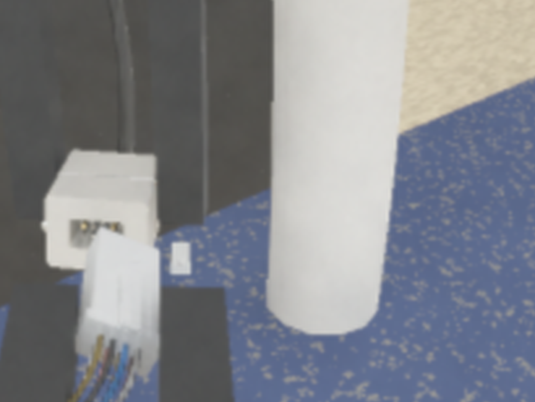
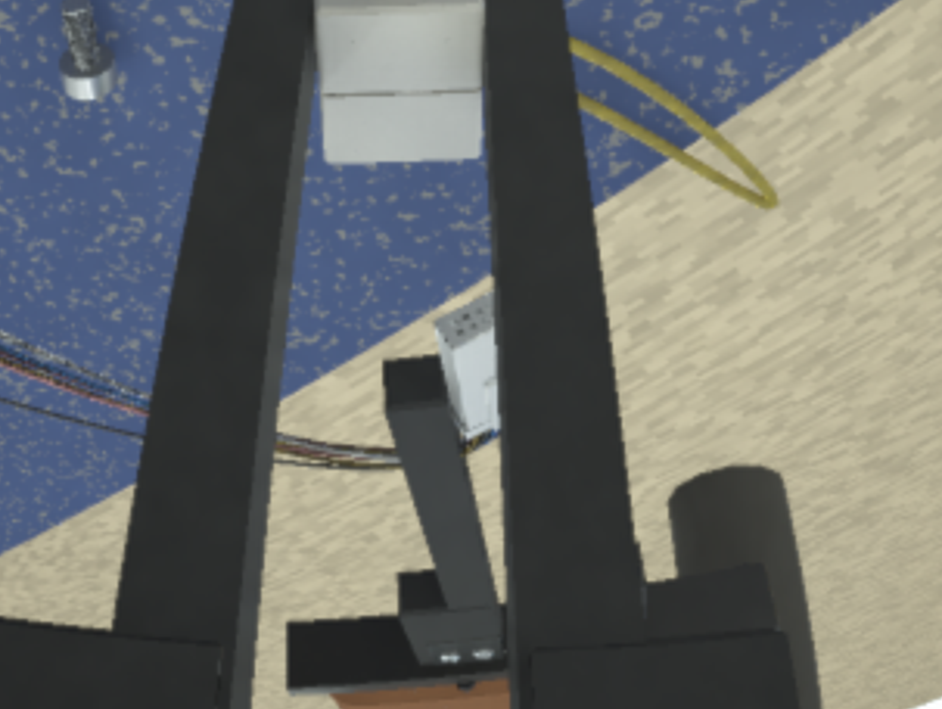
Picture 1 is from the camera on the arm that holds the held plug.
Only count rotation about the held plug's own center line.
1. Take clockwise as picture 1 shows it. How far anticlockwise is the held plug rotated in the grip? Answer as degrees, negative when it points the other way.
-24
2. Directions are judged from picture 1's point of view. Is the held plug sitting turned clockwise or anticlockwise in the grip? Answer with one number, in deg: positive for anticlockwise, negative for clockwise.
-24
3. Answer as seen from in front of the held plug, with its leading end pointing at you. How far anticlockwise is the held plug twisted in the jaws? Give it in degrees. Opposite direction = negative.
24
